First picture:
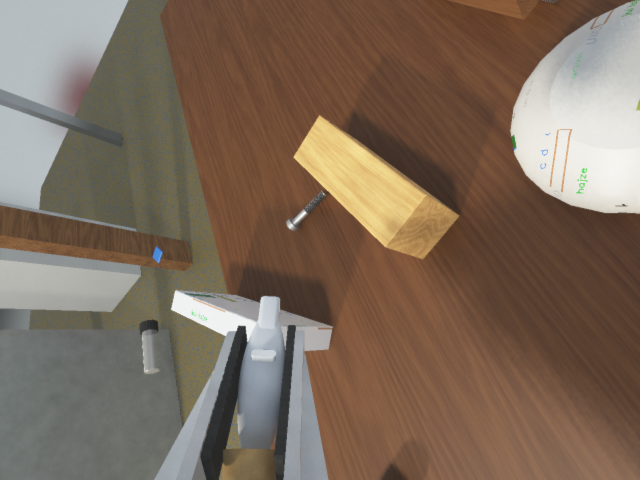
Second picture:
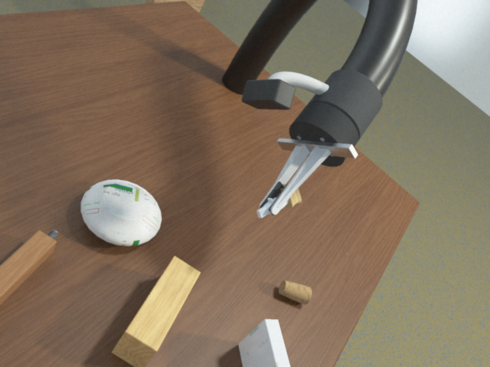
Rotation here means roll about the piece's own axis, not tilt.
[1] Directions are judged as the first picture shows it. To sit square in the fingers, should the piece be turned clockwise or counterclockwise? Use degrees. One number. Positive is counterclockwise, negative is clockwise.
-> 6

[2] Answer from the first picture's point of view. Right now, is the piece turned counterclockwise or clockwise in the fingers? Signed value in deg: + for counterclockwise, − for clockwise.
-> -6
